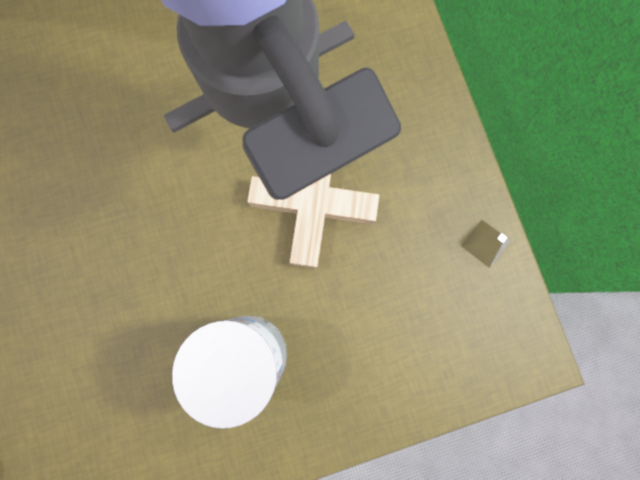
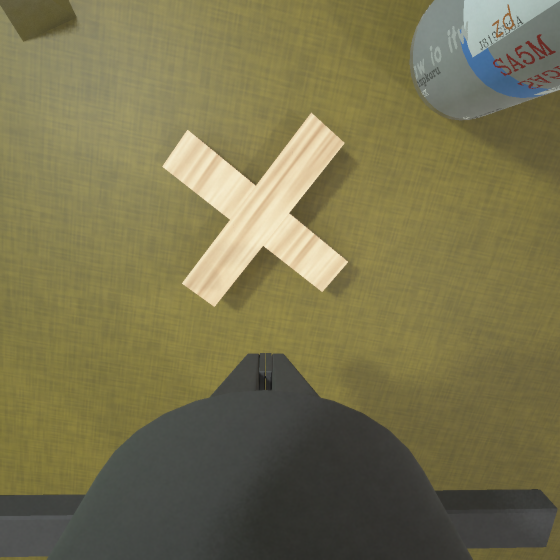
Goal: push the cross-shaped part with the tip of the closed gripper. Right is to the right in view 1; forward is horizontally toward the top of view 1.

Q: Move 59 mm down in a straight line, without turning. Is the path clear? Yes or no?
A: Yes
